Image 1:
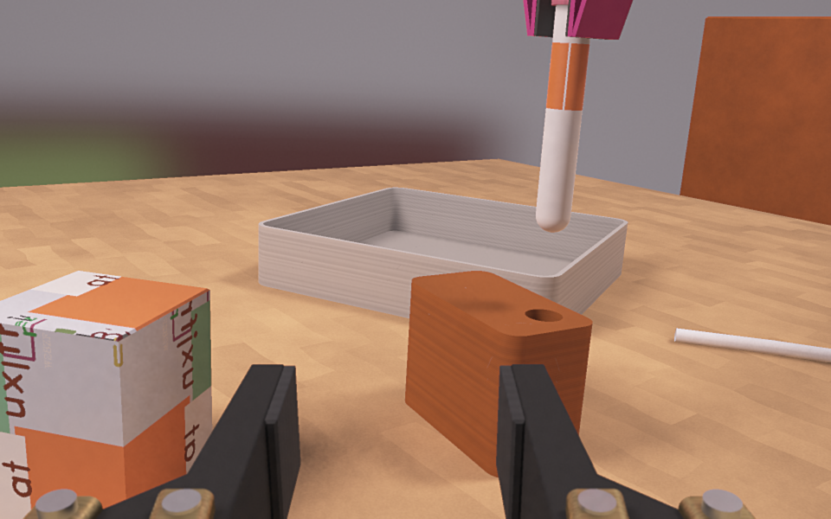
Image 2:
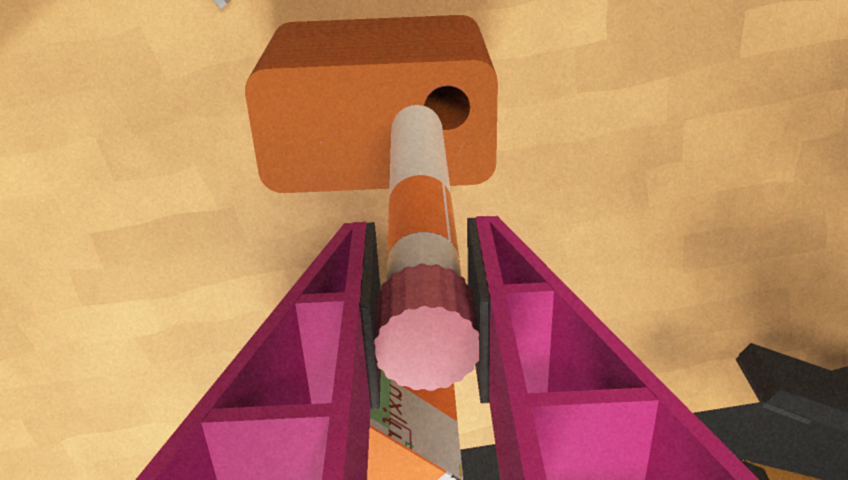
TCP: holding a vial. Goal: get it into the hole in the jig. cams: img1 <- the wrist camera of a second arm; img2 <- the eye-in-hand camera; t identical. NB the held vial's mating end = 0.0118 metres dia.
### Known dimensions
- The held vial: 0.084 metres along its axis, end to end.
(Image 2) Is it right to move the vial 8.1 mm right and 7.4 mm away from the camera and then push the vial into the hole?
Yes. It's already straight, so go ahead.
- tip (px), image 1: (551, 231)
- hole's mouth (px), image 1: (543, 315)
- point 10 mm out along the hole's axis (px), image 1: (546, 287)
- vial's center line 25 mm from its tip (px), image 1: (559, 158)
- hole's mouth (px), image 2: (447, 108)
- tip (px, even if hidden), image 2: (416, 121)
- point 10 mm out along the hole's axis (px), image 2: (449, 121)
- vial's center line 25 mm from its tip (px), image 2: (418, 166)
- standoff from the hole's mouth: 26.5 mm
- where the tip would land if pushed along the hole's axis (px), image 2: (414, 85)
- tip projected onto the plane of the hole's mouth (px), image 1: (543, 305)
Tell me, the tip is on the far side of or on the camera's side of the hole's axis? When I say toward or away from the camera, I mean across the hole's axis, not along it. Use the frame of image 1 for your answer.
far side
